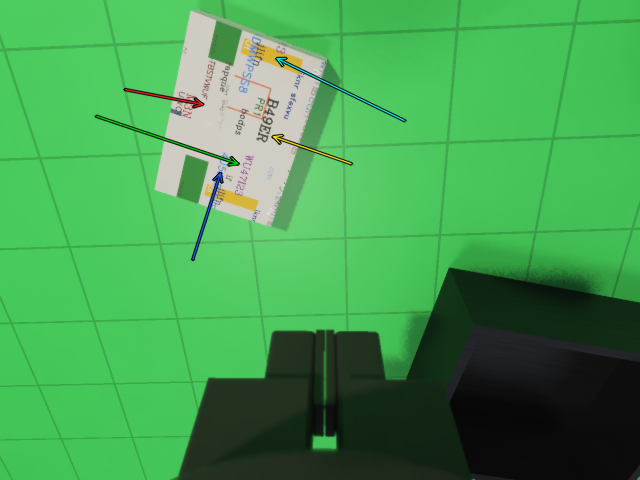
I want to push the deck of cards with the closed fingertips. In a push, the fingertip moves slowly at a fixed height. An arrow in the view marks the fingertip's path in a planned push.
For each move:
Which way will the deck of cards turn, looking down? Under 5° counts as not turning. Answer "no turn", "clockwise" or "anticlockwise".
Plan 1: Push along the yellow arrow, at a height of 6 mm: no turn
